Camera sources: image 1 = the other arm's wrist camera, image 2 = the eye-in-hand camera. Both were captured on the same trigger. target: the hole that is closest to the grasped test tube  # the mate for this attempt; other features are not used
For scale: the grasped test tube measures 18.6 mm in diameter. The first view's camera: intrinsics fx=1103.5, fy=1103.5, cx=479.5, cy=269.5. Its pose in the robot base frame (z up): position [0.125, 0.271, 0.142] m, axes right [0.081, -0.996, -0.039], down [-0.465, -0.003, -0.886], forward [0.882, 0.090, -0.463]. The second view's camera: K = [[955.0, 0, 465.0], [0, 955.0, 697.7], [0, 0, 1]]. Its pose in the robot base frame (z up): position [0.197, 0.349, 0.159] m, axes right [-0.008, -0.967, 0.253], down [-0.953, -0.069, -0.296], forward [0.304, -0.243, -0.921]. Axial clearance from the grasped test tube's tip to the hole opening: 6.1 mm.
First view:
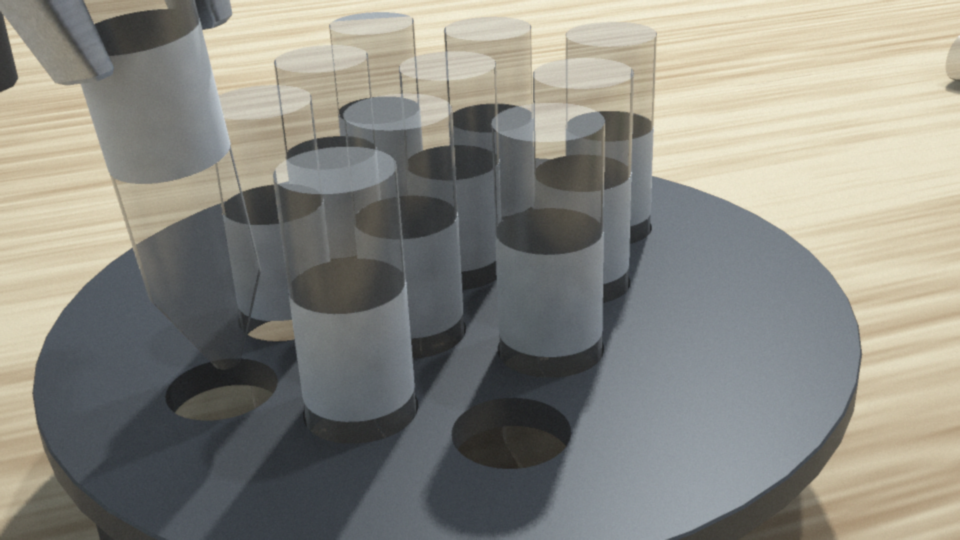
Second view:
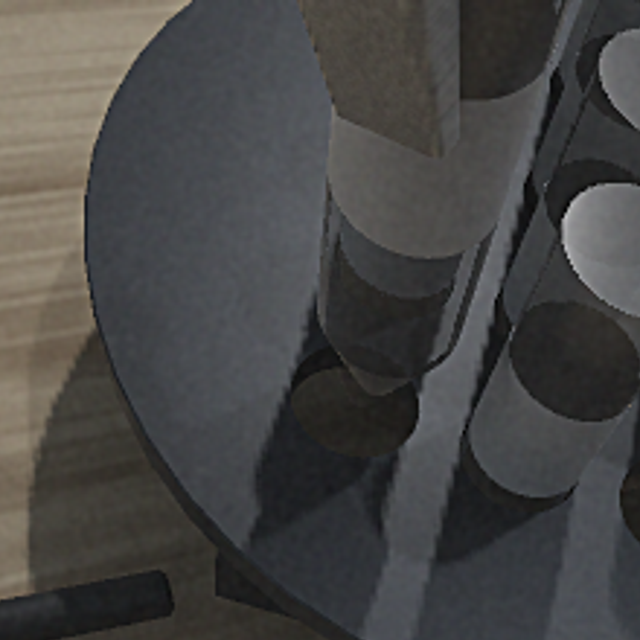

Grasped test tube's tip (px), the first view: (227, 361)
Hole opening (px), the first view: (222, 388)
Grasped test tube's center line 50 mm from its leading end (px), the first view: (152, 93)
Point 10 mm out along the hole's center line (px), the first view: (213, 339)
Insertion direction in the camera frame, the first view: [0.04, 0.89, 0.46]
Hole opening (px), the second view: (355, 399)
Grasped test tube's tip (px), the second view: (376, 381)
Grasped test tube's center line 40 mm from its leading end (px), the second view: (417, 177)
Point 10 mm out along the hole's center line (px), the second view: (366, 358)
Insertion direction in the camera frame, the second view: [-0.25, 0.30, 0.92]
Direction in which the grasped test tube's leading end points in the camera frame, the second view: [-0.20, 0.22, 0.96]
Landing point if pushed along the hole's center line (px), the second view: (369, 405)
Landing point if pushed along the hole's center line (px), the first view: (232, 390)
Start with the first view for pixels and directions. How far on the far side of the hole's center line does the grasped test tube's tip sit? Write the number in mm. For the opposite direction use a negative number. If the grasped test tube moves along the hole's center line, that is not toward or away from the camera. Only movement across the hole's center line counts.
-1
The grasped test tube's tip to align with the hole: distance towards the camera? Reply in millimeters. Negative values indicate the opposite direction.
-1
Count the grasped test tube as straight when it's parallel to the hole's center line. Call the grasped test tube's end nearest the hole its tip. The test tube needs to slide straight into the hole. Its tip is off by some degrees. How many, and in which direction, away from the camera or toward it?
3 degrees, away from the camera.
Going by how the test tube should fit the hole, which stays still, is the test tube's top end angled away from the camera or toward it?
The top end is angled 3 degrees toward the camera.
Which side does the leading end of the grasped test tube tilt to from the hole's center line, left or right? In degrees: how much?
Right, 5°
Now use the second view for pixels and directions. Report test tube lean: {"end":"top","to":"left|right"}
{"end":"top","to":"left"}
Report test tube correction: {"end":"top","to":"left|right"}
{"end":"top","to":"right"}
